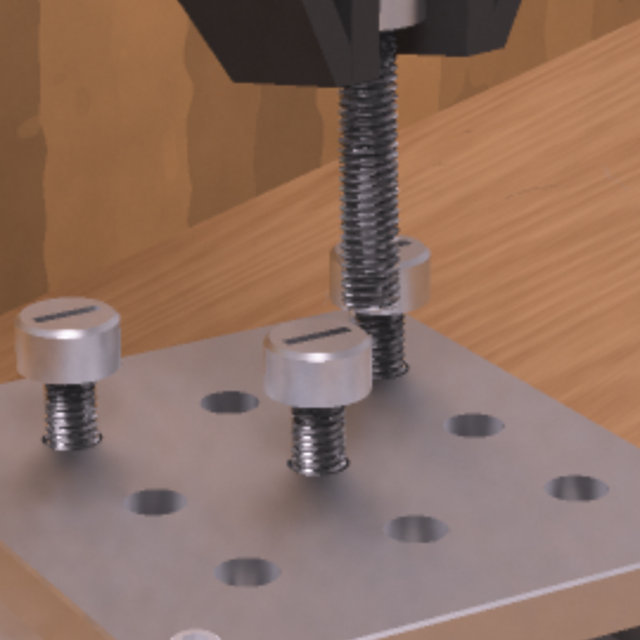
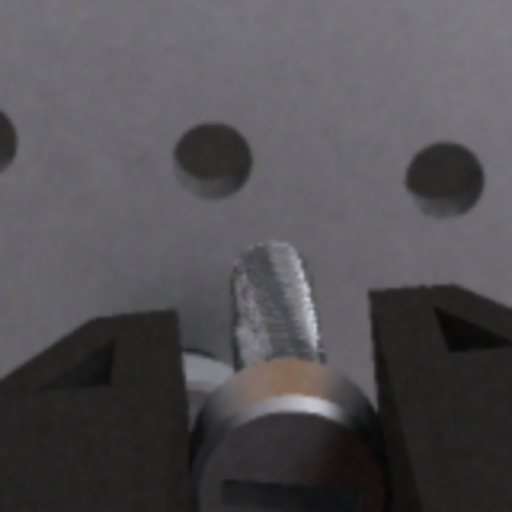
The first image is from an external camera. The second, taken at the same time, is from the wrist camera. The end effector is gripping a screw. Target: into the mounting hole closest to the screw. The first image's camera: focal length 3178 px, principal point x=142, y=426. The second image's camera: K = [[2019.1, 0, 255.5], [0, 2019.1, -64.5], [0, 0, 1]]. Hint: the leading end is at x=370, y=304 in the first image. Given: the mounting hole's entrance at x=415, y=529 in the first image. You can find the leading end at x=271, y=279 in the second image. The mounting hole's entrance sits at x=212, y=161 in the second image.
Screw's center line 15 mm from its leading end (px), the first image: x=368, y=157
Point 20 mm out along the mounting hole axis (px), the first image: x=416, y=346
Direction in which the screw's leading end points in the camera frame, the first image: [0.04, 0.94, 0.34]
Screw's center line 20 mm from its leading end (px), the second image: x=281, y=390
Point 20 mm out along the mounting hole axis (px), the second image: x=218, y=226
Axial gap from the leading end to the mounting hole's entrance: 24.5 mm
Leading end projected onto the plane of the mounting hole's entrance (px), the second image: x=256, y=192
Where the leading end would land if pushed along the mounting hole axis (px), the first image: x=371, y=529

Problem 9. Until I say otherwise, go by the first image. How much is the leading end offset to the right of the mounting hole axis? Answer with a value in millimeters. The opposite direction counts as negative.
-4.6

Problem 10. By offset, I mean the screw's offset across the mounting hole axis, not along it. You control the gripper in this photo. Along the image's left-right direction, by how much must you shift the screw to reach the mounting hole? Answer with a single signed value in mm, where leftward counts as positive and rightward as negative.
-4.6 mm

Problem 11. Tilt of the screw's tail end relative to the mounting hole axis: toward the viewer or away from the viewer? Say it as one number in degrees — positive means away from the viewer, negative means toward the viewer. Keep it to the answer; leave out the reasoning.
2.8

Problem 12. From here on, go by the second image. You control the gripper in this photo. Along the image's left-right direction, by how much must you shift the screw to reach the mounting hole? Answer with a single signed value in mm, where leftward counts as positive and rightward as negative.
+3.7 mm

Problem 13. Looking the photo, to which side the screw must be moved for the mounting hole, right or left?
Left
